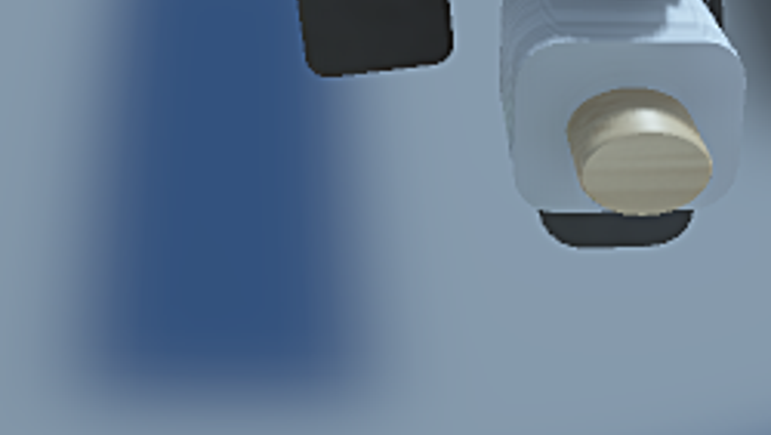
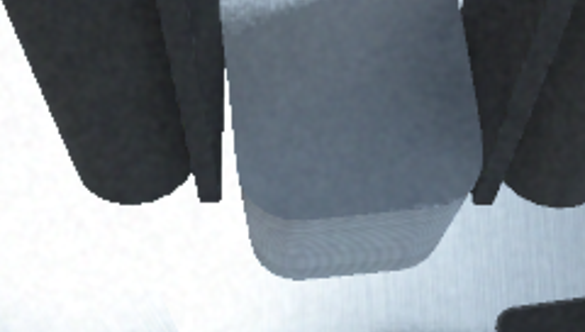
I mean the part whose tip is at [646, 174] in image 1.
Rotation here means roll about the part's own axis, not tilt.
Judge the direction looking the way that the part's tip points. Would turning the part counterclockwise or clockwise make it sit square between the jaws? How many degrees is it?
6 deg clockwise
